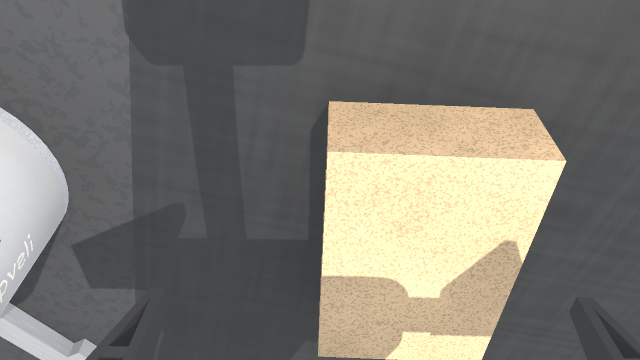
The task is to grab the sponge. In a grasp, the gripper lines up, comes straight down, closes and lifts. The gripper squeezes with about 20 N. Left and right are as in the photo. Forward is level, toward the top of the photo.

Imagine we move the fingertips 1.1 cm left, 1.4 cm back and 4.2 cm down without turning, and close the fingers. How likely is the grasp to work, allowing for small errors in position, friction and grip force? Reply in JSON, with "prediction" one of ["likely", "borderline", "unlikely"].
{"prediction": "unlikely"}
